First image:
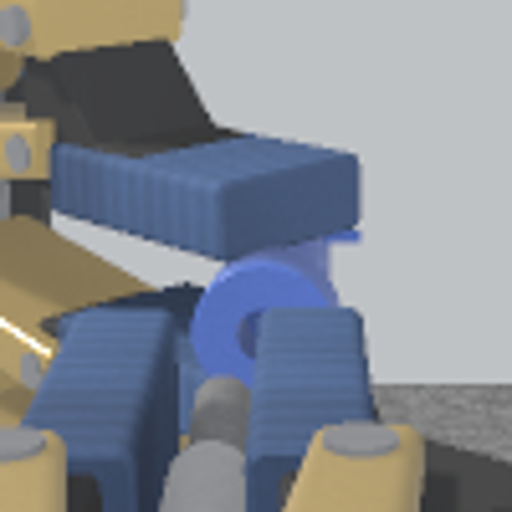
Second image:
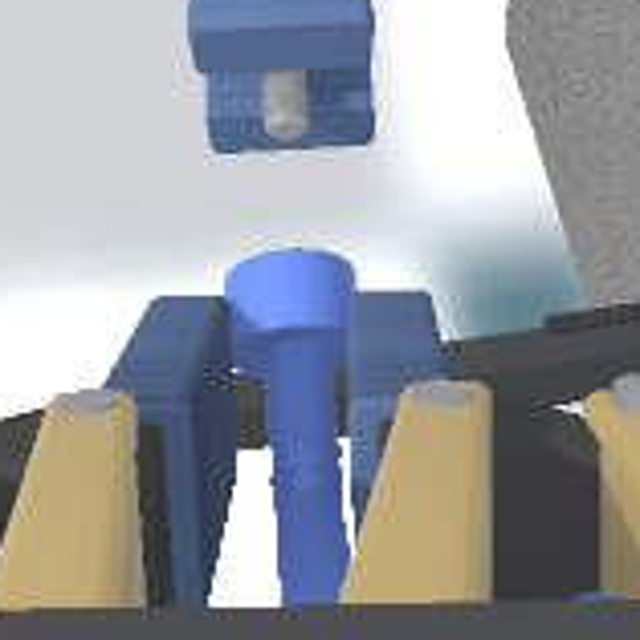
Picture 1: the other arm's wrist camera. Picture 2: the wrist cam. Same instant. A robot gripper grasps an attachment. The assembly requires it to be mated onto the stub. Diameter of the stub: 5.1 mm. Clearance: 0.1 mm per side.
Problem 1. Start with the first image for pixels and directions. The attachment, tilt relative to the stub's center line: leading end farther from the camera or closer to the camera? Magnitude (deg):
Closer, 2.1°

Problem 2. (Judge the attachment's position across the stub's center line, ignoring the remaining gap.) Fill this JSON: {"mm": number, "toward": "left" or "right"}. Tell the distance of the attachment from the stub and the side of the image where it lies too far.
{"mm": 2.8, "toward": "right"}

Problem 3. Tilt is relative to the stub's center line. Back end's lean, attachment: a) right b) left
a

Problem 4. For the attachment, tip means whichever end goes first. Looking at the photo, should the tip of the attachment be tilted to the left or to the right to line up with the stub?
To the right.
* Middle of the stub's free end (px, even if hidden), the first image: (224, 399)
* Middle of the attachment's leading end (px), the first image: (263, 335)
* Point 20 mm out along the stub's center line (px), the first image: (235, 331)
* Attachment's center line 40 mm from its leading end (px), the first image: (296, 254)
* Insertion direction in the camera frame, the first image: [-0.03, 0.18, -0.98]
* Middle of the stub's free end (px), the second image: (286, 131)
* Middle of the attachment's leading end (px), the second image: (289, 277)
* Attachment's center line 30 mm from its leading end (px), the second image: (312, 554)
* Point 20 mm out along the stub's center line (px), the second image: (289, 279)
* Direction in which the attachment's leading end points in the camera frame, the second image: [-0.08, -0.86, 0.50]
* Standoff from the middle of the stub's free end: 18.1 mm
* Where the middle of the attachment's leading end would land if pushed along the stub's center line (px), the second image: (286, 146)
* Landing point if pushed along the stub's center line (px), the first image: (257, 397)
